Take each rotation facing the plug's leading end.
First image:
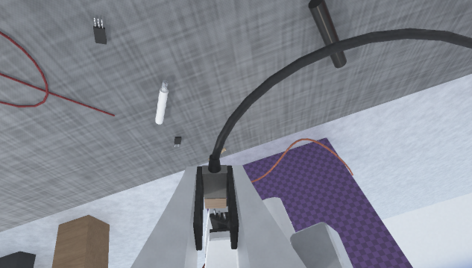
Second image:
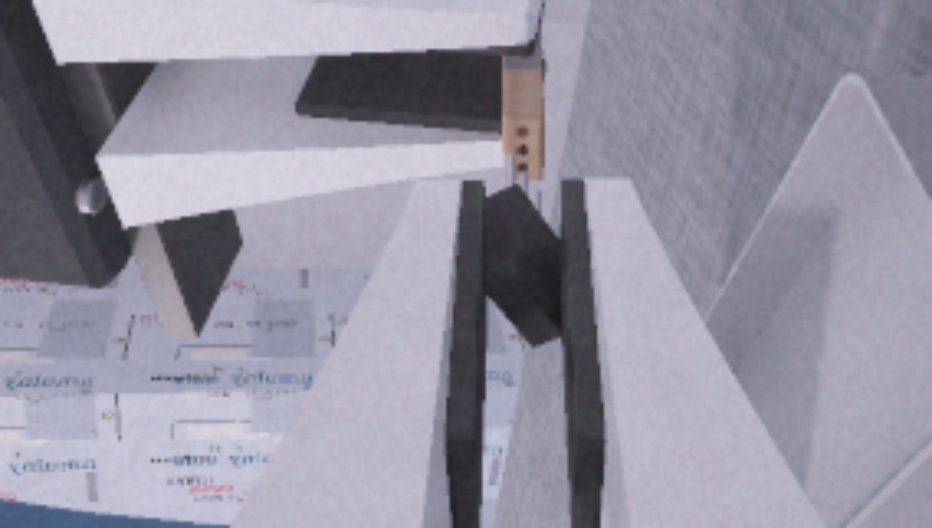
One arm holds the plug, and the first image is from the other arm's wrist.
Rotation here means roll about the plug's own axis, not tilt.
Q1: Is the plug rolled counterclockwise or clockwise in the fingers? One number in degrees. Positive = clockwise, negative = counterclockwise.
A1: 30
